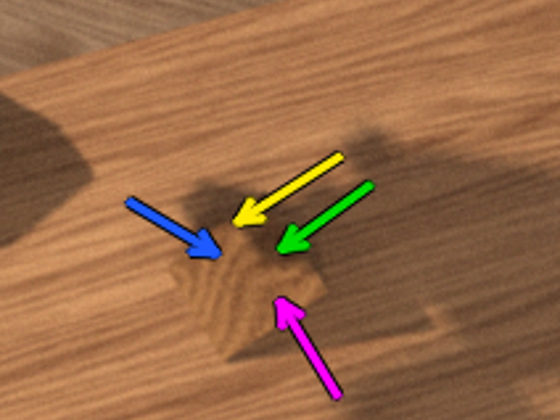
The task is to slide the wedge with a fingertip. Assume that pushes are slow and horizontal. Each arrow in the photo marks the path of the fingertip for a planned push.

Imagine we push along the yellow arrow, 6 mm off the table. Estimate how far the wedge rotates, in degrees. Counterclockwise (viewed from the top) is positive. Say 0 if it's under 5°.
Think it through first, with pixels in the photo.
The push goes from (339, 156) to (238, 221).
In the photo, it goes mostly left.
The center of mass is at (260, 269).
The push's line passes above the center of mass.
Pushing left, above the center of mass, turns it counterclockwise.
Answer: 32
